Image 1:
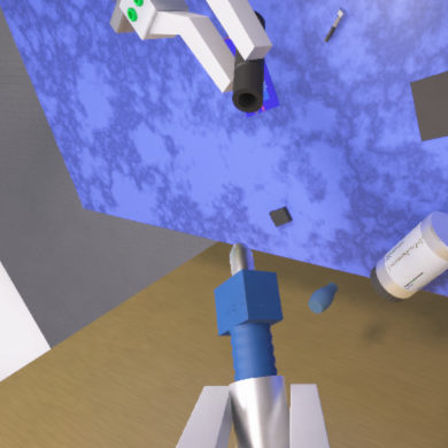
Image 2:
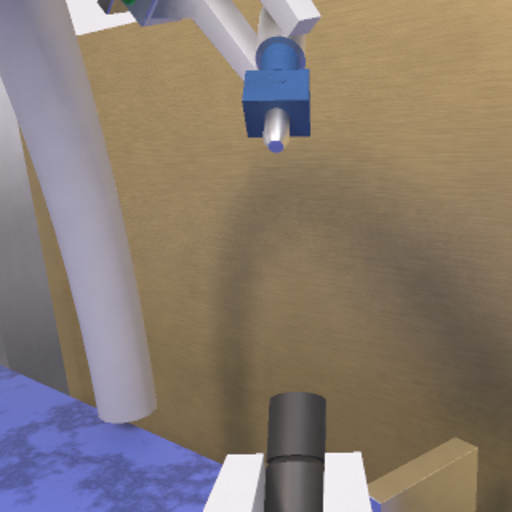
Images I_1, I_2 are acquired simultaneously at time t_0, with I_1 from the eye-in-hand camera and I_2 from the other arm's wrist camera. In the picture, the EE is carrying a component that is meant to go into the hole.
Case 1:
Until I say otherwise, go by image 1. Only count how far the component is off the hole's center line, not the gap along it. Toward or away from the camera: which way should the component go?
Away from the camera
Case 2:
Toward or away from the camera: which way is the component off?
Toward the camera
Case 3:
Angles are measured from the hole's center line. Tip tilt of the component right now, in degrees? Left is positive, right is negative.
+9°
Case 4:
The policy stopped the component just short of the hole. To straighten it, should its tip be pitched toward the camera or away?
Its tip should be pitched away from the camera.
